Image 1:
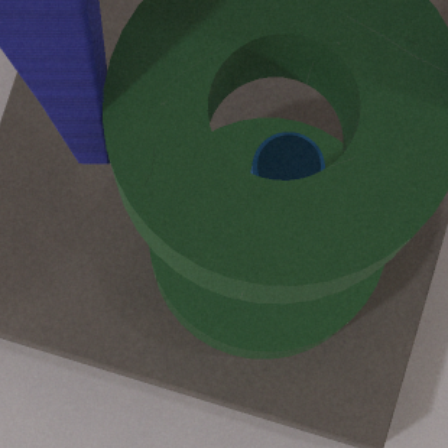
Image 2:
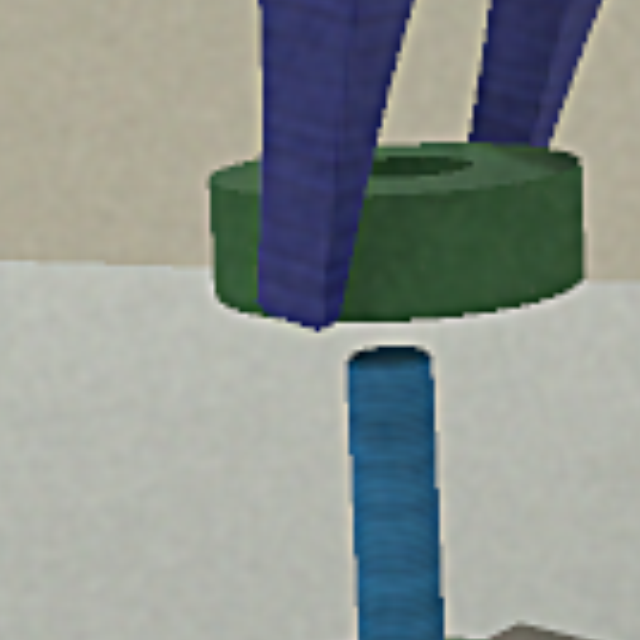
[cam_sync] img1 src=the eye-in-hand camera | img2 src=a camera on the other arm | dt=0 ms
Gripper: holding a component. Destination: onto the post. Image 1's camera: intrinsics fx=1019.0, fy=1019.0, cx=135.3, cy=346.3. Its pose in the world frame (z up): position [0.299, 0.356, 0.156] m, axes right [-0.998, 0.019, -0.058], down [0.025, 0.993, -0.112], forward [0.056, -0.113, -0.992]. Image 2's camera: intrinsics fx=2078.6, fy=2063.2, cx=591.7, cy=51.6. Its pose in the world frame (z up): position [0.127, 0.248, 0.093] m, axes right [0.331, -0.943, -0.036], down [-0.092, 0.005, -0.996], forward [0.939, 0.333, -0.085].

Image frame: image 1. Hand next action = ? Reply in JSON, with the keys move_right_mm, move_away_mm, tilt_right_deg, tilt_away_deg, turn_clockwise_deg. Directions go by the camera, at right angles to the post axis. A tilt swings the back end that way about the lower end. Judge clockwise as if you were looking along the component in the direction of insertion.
{"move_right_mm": 2.0, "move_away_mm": 0.0, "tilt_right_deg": 0, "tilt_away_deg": 0, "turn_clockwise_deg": 0}
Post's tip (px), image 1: [288, 165]
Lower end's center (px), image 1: [274, 142]
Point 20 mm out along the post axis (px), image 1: [310, 97]
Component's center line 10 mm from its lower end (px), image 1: [283, 107]
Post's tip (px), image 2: [388, 354]
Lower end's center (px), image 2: [401, 284]
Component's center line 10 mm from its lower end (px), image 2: [396, 171]
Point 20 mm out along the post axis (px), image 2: [378, 127]
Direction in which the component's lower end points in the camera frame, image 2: [0.04, 1.00, 0.08]
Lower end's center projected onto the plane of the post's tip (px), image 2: [404, 349]
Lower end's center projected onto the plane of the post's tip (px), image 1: [270, 160]
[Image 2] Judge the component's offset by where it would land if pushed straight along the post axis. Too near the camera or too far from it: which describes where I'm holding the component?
Too far from it.
